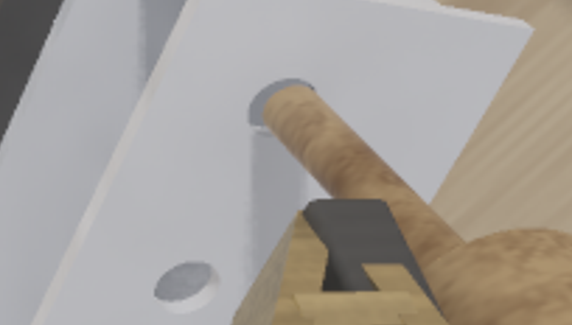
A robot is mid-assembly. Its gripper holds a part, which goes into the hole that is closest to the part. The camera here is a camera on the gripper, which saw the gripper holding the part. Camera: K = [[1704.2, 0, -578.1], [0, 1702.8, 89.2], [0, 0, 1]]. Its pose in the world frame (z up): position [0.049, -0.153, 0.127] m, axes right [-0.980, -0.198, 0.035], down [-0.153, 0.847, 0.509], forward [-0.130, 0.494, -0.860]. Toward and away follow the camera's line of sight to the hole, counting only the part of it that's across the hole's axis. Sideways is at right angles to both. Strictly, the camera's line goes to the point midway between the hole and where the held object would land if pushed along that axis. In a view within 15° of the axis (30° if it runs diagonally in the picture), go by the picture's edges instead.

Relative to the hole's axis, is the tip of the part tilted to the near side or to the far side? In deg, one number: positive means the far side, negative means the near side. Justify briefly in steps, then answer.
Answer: If it were straight, the part would be seen about 42° from end-on
It's seen about 40° from end-on
Its tail end leans 42 - 40 = 2° to the near side, so its tip points to the far side
Answer: 2
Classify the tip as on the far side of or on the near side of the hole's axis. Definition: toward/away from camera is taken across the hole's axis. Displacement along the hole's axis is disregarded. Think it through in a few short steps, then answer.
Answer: Tip at (290, 109), hole at (282, 108)
Gap along the axis ≈ 1.7 mm
Pushed straight in, it lands at (281, 99)
Its miss has a component of 7.6 px to the near side
Scale that way ≈ 9.12 px/mm
Offset = 7.6 / 9.12 = 0.8 mm
Answer: near side
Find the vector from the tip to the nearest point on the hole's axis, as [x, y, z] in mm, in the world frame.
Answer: [-0.5, 0.8, 0.0]
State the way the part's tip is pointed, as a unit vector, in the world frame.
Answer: [-0.02, 0.04, -1.00]
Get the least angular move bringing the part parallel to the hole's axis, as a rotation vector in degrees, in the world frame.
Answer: [-2, -1, 0]
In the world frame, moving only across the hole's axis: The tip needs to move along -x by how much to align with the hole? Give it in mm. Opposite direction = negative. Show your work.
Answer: Move right ≈ -0.4 mm, along [-0.54, -0.84, 0.00]
Move to the far side ≈ 0.8 mm, along [-0.84, 0.54, 0.00]
x: -0.4 × -0.54 + 0.8 × -0.84 = -0.5 mm
Answer: 0.5
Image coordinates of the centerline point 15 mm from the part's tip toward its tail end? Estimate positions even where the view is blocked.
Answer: (381, 203)
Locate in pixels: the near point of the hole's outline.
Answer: (264, 87)
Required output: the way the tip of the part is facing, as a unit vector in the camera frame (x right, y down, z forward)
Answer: [-0.02, -0.47, 0.88]
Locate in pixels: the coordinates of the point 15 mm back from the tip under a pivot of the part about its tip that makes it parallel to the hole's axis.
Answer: (382, 210)
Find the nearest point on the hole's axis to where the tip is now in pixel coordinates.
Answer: (291, 118)
